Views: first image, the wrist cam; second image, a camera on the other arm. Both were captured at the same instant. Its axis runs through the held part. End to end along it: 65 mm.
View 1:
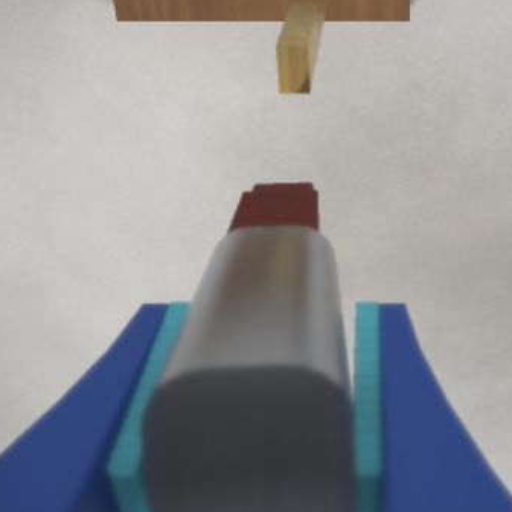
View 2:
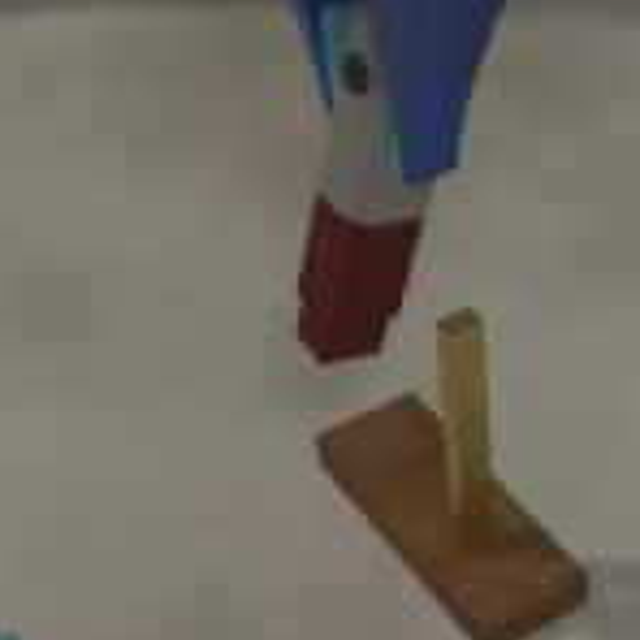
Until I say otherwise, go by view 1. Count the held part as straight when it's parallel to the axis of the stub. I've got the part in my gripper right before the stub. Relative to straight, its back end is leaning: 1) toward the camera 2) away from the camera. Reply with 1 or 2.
1
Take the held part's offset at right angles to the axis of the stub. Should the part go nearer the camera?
Yes
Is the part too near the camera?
No
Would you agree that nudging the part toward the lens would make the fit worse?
No
